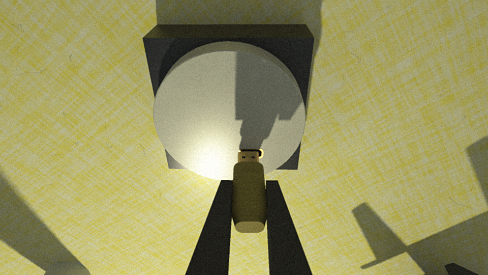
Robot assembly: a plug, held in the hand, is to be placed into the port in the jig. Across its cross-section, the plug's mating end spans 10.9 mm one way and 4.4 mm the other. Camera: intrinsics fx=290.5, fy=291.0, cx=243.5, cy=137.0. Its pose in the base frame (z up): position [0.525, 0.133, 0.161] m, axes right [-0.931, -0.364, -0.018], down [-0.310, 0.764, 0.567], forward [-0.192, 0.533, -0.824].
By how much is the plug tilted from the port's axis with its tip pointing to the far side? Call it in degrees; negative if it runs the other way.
0

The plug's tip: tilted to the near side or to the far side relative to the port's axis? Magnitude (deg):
0°

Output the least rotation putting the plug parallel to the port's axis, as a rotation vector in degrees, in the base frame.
[0, 1, 0]

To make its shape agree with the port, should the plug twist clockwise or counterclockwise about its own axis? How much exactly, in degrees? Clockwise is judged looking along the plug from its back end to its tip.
0°

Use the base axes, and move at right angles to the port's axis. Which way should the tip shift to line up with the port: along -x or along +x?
-x

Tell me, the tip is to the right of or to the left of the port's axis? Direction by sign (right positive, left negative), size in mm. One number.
-1.5

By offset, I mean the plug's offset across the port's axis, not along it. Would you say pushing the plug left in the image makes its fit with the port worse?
Yes

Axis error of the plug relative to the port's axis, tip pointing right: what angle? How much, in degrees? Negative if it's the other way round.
-1
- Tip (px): [248, 154]
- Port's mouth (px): [251, 153]
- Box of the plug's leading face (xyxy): [237, 151, 258, 157]
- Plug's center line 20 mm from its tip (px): [248, 180]
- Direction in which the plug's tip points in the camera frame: [0.00, -0.57, 0.82]
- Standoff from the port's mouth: 2.4 mm
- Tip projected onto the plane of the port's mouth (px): [248, 151]
